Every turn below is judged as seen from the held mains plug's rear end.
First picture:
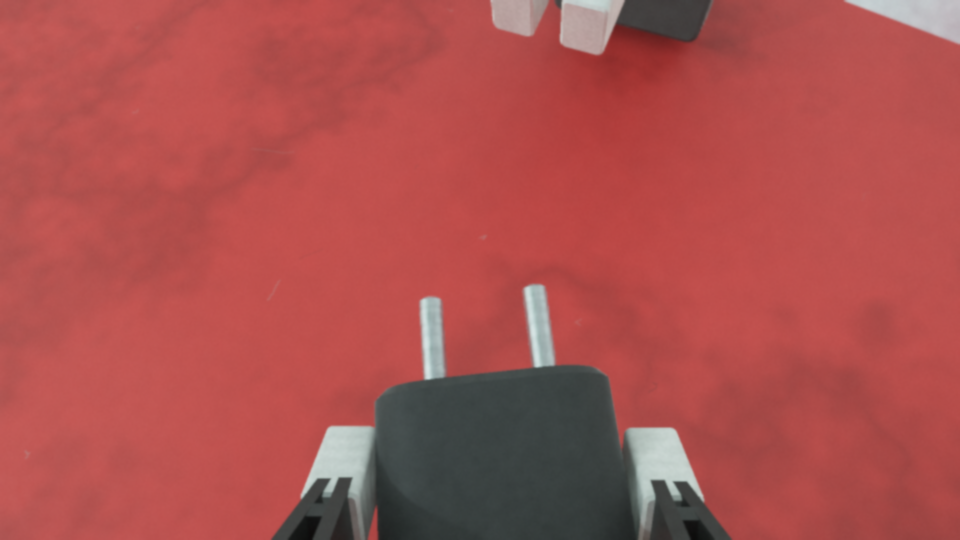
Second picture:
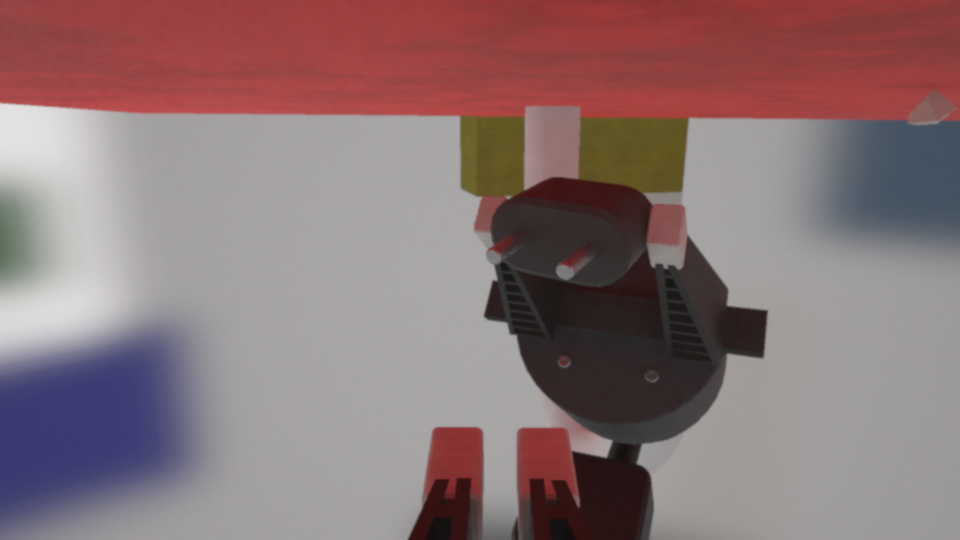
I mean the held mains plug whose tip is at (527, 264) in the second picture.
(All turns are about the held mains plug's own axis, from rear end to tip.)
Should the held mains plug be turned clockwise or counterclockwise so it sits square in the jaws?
clockwise
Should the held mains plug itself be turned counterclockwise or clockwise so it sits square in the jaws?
clockwise
